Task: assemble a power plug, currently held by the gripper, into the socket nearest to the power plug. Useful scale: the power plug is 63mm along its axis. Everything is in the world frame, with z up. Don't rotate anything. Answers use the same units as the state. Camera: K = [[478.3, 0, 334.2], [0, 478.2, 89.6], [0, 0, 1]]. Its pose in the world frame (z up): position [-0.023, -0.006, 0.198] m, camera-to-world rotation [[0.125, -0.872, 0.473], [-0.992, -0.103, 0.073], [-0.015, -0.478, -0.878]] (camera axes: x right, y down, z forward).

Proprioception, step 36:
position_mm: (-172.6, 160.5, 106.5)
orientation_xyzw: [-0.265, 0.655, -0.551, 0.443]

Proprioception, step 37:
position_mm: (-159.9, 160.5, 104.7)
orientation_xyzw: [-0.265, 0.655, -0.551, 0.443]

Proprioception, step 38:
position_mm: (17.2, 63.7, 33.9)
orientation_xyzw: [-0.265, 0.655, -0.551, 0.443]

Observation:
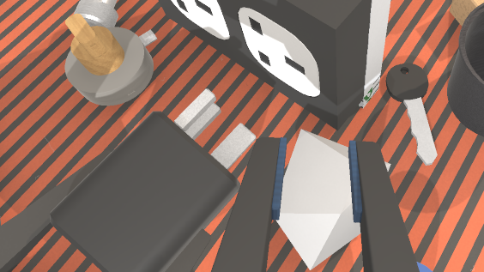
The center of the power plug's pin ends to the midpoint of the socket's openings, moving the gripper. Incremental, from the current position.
(23.8, -13.9, 8.3)
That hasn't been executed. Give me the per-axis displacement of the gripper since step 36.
(189.8, -96.8, -72.6)
